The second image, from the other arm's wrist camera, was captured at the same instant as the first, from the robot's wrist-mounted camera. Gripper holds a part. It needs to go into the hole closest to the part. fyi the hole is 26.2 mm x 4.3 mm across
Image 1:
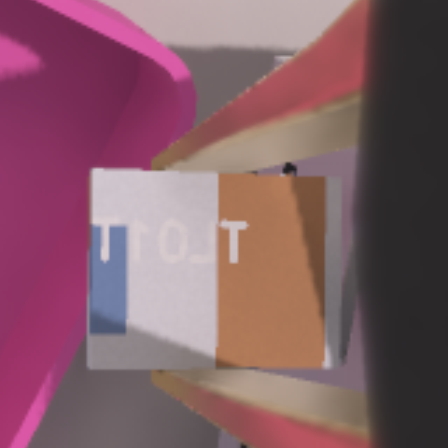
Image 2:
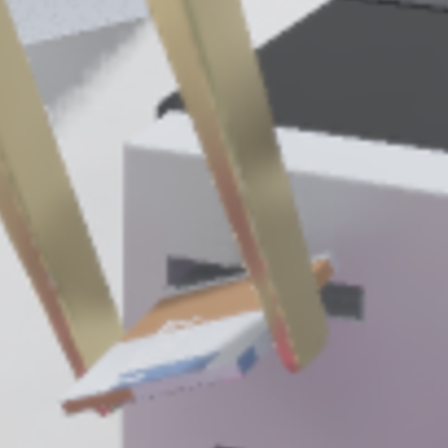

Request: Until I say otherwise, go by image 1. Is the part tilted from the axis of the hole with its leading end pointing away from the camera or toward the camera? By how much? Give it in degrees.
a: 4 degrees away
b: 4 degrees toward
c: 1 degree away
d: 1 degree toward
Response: b

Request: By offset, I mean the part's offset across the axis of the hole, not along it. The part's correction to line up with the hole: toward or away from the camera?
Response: Away

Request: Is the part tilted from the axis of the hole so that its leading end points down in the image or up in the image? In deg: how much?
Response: 1 degree down

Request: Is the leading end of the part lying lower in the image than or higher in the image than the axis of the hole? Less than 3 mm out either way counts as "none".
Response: none

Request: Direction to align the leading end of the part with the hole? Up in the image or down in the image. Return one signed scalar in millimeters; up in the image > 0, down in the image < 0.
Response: 1

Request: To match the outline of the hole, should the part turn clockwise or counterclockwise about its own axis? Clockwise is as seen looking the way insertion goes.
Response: Clockwise
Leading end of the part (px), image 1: [338, 272]
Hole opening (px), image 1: [354, 266]
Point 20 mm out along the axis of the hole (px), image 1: [208, 265]
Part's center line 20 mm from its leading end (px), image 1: [185, 270]
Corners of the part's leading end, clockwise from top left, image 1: [336, 179], [342, 177], [340, 367], [334, 366]
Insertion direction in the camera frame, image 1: [0.95, 0.00, 0.31]
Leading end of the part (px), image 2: [253, 278]
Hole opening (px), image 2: [263, 288]
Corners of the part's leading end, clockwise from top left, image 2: [168, 291], [334, 250], [340, 265], [174, 306]
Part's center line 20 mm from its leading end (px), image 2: [190, 345]
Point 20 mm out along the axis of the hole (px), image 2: [200, 344]
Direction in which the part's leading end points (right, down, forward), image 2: [0.32, -0.35, 0.88]
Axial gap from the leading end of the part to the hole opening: 3 mm
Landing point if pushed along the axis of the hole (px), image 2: [263, 270]
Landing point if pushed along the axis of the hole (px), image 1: [362, 272]
